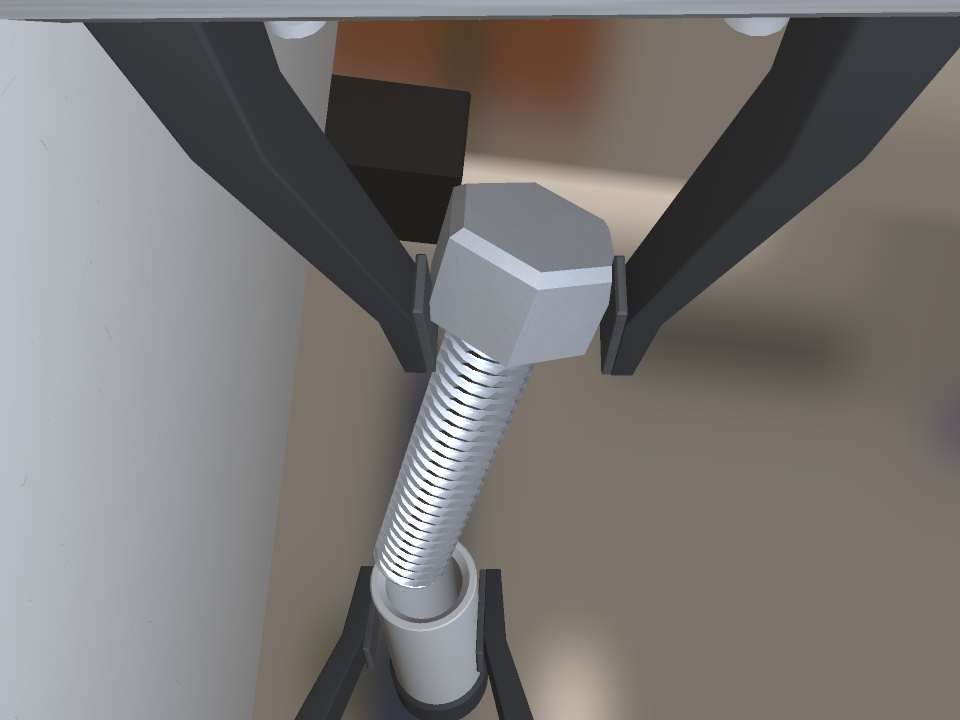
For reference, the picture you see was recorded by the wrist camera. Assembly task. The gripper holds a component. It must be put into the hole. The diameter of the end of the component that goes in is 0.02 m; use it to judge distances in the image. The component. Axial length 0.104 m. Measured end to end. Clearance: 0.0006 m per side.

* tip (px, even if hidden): [410, 557]
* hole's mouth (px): [423, 578]
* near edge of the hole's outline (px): [430, 614]
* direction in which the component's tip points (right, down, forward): [-0.27, 0.73, 0.62]
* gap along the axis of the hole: 11.9 mm
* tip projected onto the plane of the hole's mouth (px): [414, 577]
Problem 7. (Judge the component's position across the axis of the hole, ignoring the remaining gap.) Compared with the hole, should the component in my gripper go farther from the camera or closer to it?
It should go closer to the camera.
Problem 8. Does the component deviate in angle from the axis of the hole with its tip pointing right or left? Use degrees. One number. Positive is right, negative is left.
-19
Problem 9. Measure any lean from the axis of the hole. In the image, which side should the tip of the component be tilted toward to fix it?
Right
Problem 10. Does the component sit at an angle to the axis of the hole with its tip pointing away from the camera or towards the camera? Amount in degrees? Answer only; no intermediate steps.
5 degrees towards
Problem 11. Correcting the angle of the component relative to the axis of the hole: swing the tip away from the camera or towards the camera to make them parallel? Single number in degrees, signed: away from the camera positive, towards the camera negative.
5
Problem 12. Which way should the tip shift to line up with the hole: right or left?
right
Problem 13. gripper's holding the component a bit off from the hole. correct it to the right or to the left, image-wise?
to the right
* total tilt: 20 degrees
